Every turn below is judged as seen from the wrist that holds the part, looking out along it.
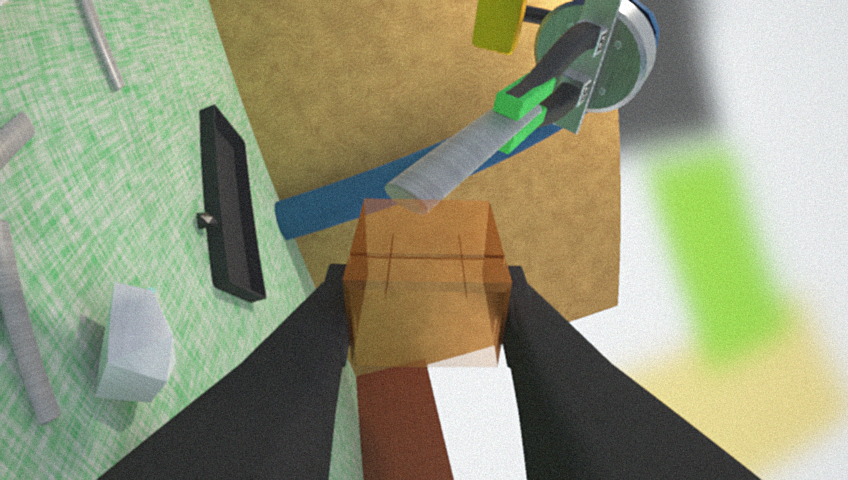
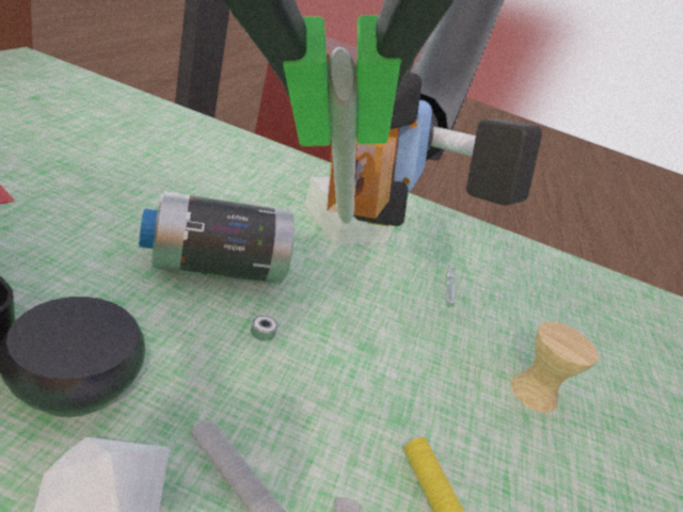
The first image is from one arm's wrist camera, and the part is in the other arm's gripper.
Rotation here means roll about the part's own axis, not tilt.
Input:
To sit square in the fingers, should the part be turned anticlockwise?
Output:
no
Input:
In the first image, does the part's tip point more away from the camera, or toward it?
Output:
toward
